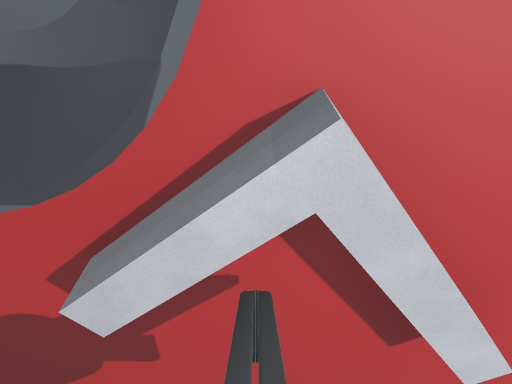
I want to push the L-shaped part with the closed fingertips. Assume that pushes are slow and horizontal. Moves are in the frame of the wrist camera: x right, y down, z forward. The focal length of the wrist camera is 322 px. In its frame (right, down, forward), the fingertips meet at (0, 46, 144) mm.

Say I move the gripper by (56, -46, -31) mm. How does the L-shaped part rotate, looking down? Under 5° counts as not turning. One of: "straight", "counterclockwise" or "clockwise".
straight

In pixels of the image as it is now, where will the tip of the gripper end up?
(415, 190)

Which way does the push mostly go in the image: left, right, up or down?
right

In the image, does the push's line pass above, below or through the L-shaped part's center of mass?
Through it
